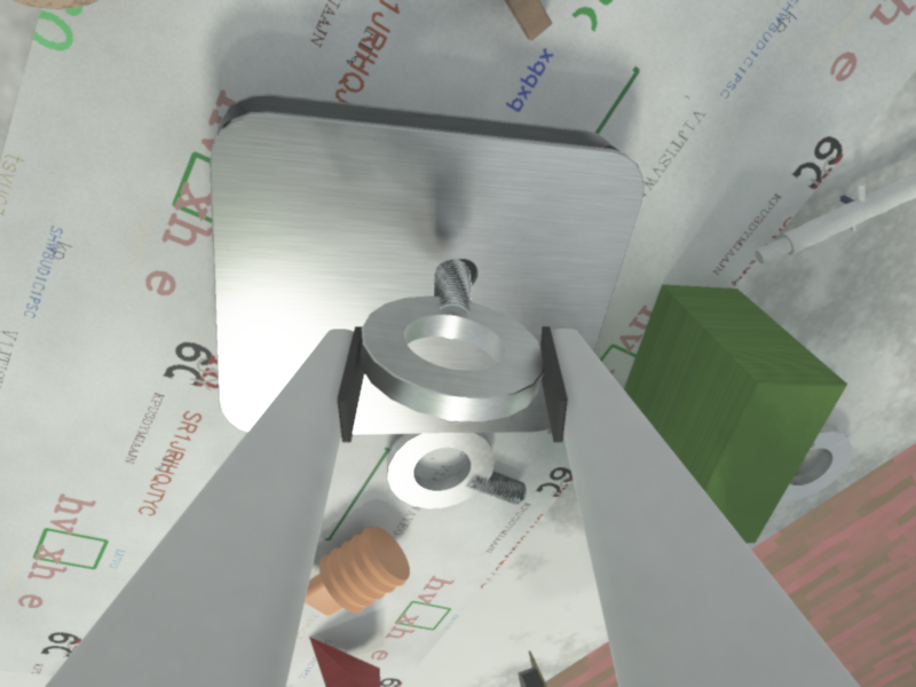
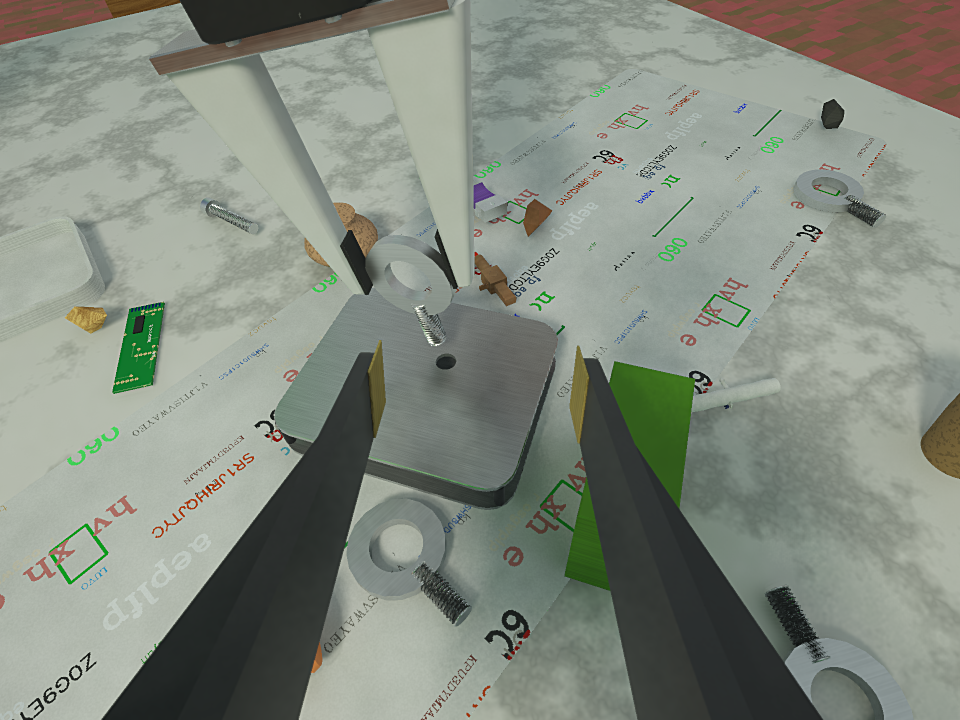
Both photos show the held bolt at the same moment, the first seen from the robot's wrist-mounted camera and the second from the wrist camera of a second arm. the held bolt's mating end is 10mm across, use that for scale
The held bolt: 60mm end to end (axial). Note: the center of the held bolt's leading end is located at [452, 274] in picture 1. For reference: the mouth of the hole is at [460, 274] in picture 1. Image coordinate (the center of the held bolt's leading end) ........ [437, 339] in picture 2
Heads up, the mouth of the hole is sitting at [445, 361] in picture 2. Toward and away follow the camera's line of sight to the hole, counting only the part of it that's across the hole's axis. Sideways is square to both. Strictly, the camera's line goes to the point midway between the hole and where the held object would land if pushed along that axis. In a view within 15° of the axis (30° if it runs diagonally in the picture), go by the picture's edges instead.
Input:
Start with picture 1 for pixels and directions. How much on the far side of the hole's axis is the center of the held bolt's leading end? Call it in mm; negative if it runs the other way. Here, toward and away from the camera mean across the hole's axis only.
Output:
-6.9
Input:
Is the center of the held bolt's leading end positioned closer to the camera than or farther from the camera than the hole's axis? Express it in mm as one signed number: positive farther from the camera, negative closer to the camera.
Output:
-6.9
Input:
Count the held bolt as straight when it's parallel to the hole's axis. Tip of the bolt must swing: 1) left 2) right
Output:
1
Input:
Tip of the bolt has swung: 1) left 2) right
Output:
2
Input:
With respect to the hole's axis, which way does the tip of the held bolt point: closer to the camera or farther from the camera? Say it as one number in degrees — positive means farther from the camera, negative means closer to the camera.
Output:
6
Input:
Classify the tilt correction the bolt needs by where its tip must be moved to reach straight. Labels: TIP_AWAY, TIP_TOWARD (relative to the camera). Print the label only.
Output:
TIP_TOWARD
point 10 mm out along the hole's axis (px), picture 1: [468, 291]
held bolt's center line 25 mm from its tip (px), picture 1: [452, 319]
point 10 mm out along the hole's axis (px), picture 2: [444, 348]
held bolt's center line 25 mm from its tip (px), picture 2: [421, 301]
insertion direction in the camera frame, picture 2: [0.05, 0.63, 0.77]
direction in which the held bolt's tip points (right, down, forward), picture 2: [0.24, 0.66, 0.71]
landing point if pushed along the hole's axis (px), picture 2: [439, 352]
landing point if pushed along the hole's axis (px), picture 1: [445, 258]
